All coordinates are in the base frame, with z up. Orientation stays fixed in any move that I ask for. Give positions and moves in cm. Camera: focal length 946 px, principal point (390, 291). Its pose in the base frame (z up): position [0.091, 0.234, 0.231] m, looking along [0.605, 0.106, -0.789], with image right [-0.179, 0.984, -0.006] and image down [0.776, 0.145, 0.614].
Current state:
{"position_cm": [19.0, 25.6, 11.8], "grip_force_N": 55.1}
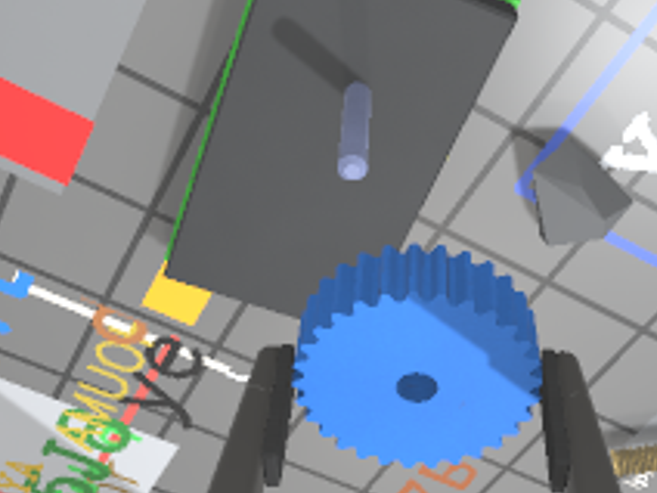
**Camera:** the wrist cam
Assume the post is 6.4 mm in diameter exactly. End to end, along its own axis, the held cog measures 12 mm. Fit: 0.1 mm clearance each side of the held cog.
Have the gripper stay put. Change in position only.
[0.0, 0.0, 0.0]
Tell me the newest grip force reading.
55.1 N
